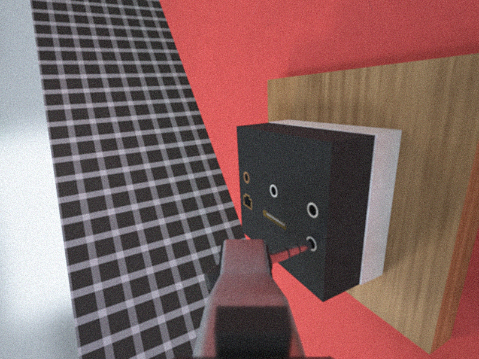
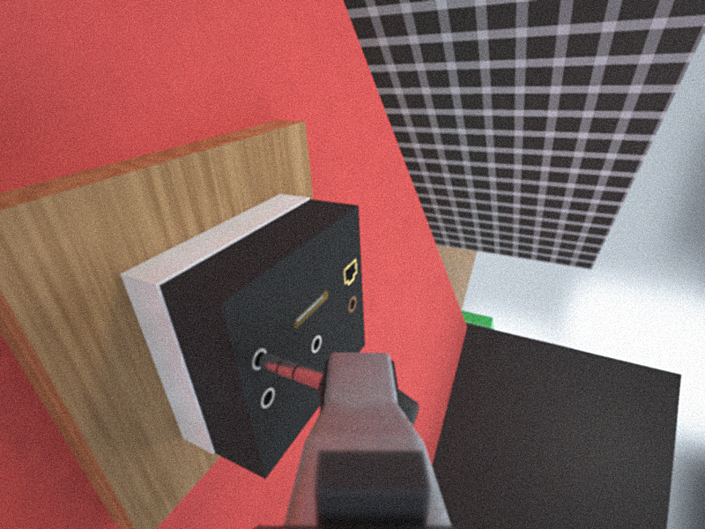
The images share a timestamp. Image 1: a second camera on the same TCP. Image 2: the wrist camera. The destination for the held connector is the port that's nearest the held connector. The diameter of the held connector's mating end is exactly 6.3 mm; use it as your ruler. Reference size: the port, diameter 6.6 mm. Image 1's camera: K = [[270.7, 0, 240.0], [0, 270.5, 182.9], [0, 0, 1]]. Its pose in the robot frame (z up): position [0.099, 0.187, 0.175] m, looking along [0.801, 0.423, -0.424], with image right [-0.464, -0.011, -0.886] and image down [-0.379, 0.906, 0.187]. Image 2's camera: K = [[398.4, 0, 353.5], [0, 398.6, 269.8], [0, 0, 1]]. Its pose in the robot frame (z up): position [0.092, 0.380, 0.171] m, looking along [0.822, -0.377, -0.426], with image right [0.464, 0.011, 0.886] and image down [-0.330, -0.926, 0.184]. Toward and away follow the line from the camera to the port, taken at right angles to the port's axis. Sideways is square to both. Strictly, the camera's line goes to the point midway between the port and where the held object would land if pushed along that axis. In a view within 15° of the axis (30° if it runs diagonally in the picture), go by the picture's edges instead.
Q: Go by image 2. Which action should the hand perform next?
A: It's lined up and straight, so push it straight in.
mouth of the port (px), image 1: (311, 243)
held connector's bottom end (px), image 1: (309, 244)
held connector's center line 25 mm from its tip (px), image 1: (274, 257)
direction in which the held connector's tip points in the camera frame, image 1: [0.89, -0.19, 0.43]
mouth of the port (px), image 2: (259, 359)
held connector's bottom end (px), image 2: (262, 360)
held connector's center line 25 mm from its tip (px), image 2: (315, 379)
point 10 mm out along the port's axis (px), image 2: (279, 366)
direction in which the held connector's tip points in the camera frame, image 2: [-0.89, -0.19, 0.43]
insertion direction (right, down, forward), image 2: [-0.89, -0.18, 0.43]
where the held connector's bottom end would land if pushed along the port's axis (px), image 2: (259, 359)
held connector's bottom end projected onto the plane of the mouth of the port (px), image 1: (311, 243)
